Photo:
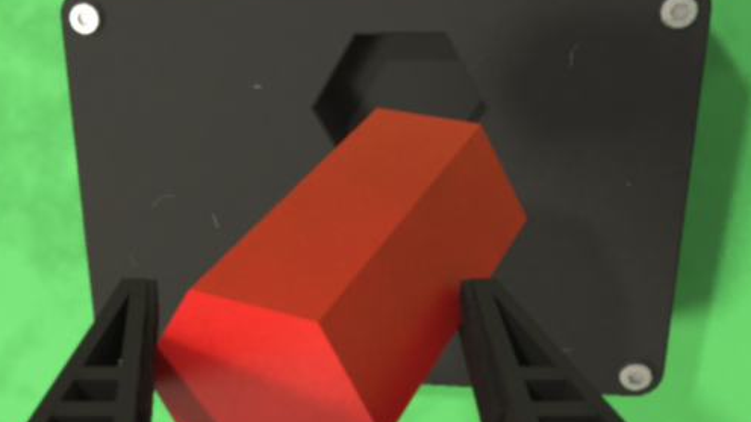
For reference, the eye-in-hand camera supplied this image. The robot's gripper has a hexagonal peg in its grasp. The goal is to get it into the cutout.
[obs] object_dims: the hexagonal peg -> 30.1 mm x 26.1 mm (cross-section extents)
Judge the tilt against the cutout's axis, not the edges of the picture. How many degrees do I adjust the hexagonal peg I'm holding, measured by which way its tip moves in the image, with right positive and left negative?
-17°
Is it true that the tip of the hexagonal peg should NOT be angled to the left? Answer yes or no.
no
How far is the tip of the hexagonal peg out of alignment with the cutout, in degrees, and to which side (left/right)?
17 degrees, right
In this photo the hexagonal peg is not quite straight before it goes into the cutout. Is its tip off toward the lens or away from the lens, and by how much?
Toward the lens, 10°
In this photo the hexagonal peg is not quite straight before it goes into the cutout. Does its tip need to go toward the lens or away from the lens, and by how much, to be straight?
Away from the lens, 10°
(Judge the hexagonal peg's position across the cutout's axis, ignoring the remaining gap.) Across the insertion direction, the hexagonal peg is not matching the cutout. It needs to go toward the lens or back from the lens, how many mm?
Back from the lens, 0.7 mm.
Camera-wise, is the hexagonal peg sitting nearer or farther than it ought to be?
nearer
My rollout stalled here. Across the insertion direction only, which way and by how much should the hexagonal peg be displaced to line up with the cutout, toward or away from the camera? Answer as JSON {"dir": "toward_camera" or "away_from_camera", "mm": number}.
{"dir": "away_from_camera", "mm": 0.7}
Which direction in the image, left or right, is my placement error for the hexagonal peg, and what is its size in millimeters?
Right, 6.2 mm
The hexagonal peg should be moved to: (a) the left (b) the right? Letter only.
a
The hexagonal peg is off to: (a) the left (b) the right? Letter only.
b
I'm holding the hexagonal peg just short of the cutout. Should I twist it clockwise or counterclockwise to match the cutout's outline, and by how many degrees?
Counterclockwise, 2 degrees.
